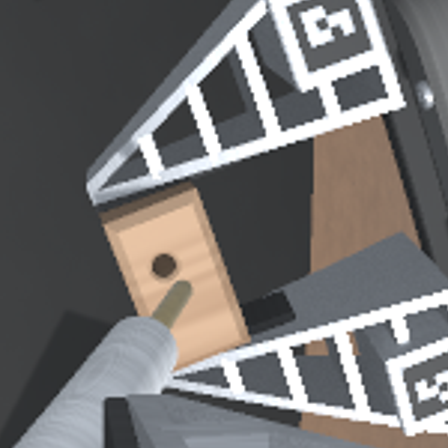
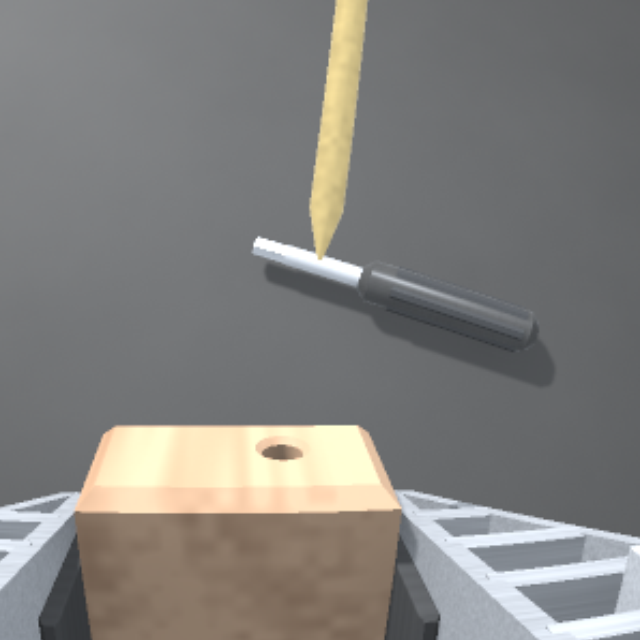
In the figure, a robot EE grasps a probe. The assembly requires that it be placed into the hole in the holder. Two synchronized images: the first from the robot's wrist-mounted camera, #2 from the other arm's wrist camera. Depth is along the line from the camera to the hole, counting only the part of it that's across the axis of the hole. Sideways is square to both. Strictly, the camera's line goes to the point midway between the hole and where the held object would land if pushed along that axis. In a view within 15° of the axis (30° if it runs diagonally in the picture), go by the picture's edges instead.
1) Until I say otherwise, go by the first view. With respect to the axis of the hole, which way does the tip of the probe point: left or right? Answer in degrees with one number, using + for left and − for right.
-16
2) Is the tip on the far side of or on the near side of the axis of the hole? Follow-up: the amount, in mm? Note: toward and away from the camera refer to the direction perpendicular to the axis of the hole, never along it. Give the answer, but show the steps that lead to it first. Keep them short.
The first view: tip at (187, 282), hole at (164, 266)
The second view: tip at (319, 259), hole at (282, 447)
Let g be the gap along the axis, d the offset away from the first view's camera, and s the offset to the right in the first view
s ≈ 2.1 mm
In the first view it looks 3.8 mm out along the axis: 0.32 g + 0.95 d - 0.02 s = 3.8
In the second view it looks 17.8 mm out along the axis: 0.9 g - 0.1 d - 0.43 s = 17.8
Solving: g = 20.5 mm, d = -2.8 mm
So: 2.8 mm to the near side
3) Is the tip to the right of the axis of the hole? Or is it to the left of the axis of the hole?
Right
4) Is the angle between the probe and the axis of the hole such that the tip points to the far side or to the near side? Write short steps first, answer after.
Tip at (187, 282)
50 mm back along its center line: (108, 399)
If it were straight, that would be at (265, 416)
The difference has a component of 78.6 px to the near side
At about 8.22 px/mm, that's 78.6 / 8.22 = 9.6 mm
Its tail end leans asin(9.6 / 50) = 11° that way, so its tip points to the far side
So: Far side
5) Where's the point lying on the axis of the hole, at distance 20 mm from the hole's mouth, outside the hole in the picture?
(183, 301)
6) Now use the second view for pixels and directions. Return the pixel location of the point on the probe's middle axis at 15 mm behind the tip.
(338, 112)
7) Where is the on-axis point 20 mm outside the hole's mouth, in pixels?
(286, 261)
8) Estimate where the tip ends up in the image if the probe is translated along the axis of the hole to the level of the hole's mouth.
(312, 454)
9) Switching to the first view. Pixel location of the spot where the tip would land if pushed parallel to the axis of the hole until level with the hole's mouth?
(167, 248)
